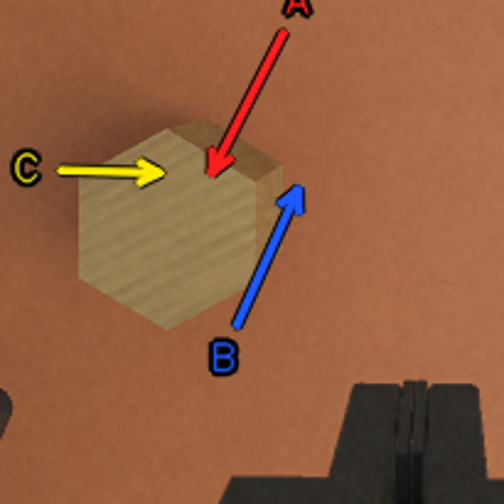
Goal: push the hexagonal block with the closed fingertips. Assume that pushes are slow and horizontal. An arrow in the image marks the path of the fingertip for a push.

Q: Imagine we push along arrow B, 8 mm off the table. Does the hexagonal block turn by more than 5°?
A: Yes
